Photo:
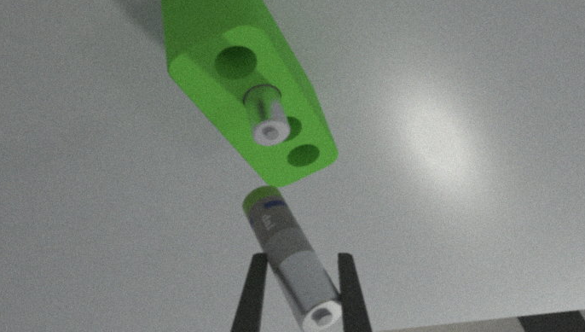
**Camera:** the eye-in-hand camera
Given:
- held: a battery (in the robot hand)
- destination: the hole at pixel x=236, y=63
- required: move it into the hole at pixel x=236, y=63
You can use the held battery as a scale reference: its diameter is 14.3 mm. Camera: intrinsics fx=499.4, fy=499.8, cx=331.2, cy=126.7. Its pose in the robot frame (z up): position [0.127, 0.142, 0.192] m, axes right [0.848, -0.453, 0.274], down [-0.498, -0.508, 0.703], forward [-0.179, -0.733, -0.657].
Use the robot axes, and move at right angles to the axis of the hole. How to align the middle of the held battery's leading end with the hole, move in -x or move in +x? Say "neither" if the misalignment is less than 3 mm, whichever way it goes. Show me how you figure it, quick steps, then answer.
Move right ≈ 2.2 mm, along [0.90, -0.44, 0.00]
Move away from the camera ≈ -28.7 mm, along [-0.44, -0.90, 0.00]
x: 2.2 × 0.9 + -28.7 × -0.44 = 14.6 mm
Final answer: +x

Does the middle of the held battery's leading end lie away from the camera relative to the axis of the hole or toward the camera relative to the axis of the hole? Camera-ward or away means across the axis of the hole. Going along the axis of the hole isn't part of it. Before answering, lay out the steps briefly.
Tip at (261, 200), hole at (236, 63)
Gap along the axis ≈ 41.5 mm
Pushed straight in, it lands at (242, 118)
Its miss has a component of 55.7 px away from the camera
Scale that way ≈ 1.94 px/mm
Offset = 55.7 / 1.94 = 28.7 mm
Final answer: Away

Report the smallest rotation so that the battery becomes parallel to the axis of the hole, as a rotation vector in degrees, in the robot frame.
[3, -14, 0]

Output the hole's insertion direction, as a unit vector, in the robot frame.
[0.00, 0.00, -1.00]

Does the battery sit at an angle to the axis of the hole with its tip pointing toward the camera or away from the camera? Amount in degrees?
Away, 8°

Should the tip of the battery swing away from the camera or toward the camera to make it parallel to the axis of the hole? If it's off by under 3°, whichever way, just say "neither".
Toward

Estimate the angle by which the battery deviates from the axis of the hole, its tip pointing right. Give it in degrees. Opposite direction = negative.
-11

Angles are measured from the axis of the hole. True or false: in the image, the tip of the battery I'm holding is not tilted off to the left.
False
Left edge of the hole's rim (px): (214, 67)
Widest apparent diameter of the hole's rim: 43 px
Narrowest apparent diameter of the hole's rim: 34 px
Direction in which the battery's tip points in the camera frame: [-0.44, -0.54, 0.71]
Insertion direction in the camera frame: [-0.27, -0.70, 0.66]
